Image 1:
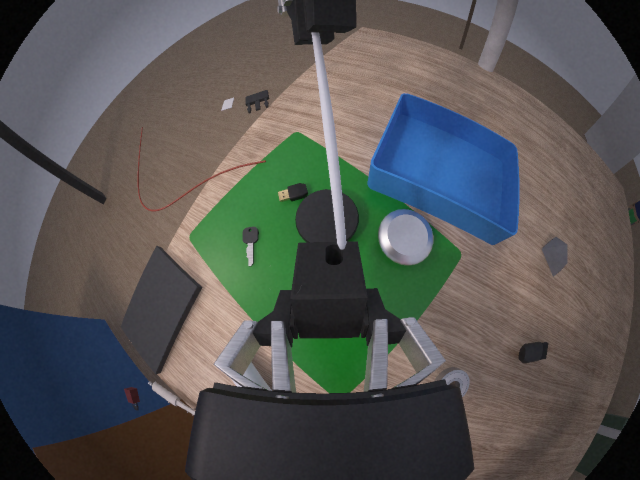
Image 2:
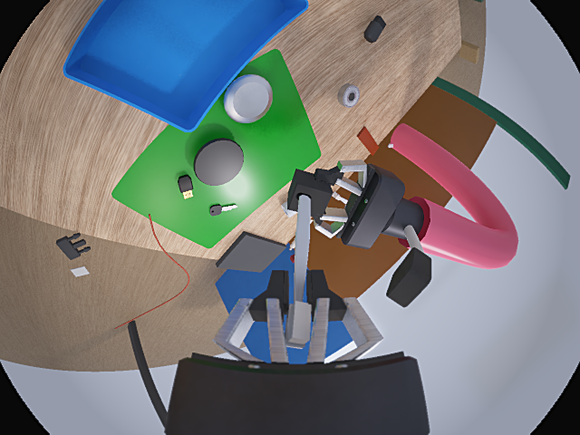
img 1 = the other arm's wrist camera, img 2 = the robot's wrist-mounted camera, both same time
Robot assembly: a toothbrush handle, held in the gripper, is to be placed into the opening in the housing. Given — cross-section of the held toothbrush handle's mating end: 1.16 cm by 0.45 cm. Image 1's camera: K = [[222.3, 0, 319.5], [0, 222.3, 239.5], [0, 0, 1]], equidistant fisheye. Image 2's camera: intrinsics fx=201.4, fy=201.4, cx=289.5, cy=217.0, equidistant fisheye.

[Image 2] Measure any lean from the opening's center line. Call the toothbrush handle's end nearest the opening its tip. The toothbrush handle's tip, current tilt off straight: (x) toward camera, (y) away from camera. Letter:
x

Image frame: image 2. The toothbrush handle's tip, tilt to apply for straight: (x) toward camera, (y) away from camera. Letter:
y

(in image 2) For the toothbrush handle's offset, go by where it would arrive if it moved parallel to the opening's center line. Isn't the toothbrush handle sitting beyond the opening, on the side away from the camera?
No

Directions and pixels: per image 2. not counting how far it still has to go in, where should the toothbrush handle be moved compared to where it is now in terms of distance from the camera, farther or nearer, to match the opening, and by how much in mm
farther, 4 mm

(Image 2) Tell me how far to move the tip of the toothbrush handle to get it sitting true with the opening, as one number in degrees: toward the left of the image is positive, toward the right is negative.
5°

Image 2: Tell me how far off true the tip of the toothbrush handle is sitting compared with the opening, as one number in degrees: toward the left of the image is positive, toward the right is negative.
-5°

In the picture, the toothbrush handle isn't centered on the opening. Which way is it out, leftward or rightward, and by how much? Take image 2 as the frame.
Rightward, 1 mm

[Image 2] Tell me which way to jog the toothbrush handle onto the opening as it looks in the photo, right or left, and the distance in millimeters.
Left, 1 millimeter

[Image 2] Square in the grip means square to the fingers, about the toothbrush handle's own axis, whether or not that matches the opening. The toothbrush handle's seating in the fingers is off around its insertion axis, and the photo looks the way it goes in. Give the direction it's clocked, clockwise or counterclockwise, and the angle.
clockwise, 18°
